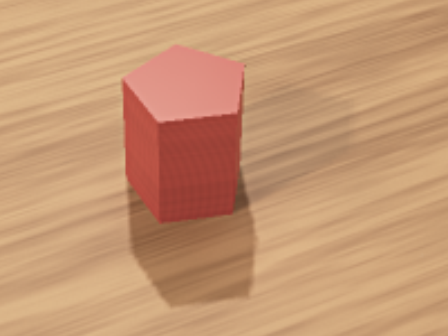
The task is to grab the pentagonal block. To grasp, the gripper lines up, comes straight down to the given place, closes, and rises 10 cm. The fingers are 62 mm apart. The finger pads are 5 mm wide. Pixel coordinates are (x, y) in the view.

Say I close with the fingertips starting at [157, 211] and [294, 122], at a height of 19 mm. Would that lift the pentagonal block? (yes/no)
no
